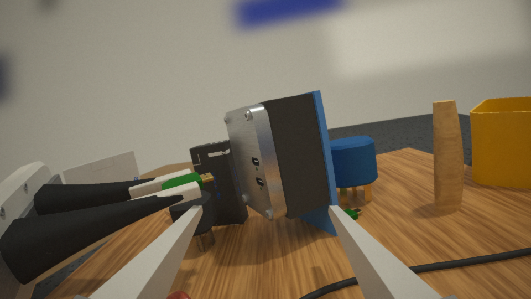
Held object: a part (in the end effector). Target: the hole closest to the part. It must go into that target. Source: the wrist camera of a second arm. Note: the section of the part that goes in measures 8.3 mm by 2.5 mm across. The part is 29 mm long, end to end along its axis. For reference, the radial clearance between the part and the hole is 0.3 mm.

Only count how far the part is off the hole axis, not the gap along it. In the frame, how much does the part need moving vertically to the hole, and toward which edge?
1.0 mm, toward the top edge

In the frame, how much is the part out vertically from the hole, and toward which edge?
1.0 mm, toward the bottom edge

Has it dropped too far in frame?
Yes
